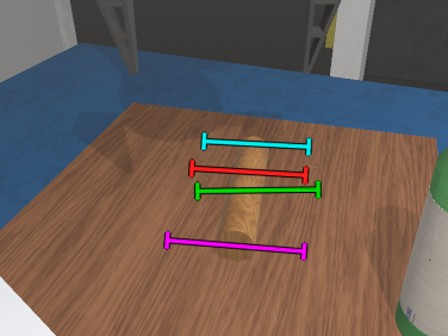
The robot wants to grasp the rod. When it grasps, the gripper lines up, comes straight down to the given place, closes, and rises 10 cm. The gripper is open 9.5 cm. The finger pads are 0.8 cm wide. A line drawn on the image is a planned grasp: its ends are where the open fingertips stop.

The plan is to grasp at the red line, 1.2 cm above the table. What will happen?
It's held firmly, and lifts cleanly.
